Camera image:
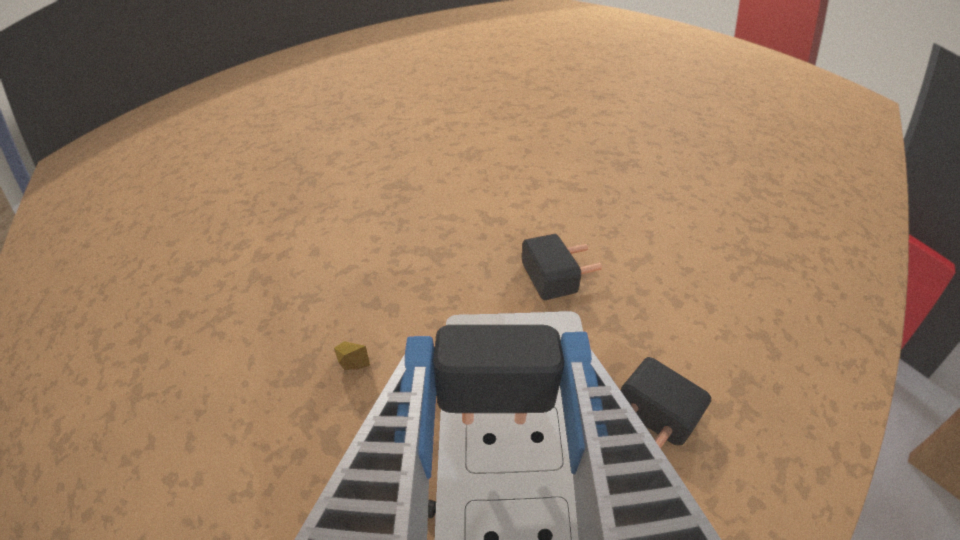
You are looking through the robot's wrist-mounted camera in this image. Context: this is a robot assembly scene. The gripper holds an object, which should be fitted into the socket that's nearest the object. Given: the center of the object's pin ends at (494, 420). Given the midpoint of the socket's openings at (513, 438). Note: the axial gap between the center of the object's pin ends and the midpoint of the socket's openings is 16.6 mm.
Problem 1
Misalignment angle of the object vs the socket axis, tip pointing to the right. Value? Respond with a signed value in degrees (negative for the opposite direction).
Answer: -2.5
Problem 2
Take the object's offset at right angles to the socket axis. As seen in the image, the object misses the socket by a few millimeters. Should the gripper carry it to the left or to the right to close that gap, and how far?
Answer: To the right, 8 mm
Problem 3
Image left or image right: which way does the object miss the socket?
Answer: Image left
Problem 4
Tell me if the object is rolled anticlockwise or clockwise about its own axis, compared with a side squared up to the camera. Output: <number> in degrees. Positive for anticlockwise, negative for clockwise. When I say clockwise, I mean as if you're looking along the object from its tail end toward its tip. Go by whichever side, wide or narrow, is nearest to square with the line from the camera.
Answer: +4.7
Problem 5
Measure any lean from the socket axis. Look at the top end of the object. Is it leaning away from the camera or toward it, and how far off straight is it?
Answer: Away from the camera, 5.3 degrees
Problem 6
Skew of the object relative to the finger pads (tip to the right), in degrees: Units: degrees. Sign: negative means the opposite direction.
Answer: -2.8
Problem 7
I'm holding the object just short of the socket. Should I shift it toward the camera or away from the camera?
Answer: I should shift it away from the camera.
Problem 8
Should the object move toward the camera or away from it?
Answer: away
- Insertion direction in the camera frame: [0.03, 0.75, 0.66]
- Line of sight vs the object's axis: 34.3°
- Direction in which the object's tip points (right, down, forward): [-0.02, 0.80, 0.59]
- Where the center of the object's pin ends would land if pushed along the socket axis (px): (494, 440)
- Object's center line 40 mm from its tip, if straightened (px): (492, 355)
